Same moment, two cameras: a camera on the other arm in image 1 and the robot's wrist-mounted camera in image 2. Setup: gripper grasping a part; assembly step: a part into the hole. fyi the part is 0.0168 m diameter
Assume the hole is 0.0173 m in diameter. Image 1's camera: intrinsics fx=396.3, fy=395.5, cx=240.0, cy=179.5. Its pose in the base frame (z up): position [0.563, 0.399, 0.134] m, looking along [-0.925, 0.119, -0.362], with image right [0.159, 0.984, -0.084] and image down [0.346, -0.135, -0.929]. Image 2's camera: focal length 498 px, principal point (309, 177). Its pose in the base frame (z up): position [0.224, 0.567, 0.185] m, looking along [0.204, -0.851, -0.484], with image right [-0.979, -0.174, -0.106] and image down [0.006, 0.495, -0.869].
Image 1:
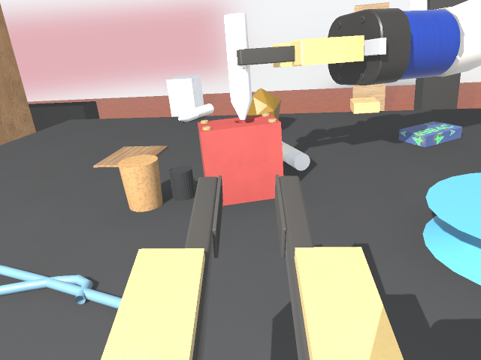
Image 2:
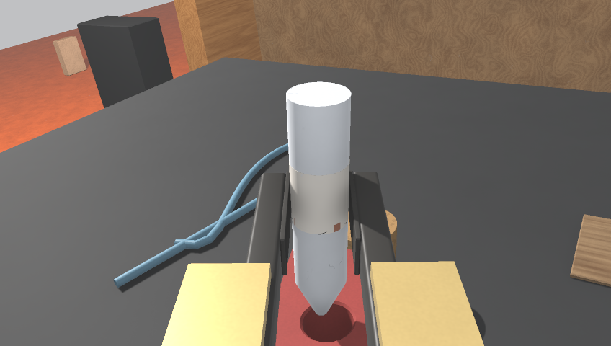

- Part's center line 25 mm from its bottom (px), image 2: (320, 253)
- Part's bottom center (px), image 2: (321, 310)
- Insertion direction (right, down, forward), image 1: [0.08, 0.93, 0.36]
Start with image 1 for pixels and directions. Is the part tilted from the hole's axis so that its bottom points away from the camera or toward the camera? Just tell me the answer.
Toward
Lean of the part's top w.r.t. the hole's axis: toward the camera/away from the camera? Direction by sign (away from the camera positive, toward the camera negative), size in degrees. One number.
5.3
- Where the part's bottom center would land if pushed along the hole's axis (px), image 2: (321, 313)
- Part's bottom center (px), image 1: (242, 119)
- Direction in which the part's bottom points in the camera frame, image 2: [0.02, 0.85, 0.52]
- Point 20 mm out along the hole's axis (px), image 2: (322, 273)
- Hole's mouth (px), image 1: (245, 120)
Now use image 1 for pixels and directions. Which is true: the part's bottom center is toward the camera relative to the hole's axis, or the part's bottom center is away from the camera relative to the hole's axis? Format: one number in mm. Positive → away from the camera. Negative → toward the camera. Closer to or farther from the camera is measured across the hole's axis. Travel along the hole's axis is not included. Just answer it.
-3
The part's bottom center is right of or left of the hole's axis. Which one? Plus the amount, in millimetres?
2 mm left
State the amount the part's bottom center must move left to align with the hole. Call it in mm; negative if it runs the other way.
-2
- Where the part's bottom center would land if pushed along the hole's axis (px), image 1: (243, 121)
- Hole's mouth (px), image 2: (327, 320)
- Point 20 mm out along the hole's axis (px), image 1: (243, 95)
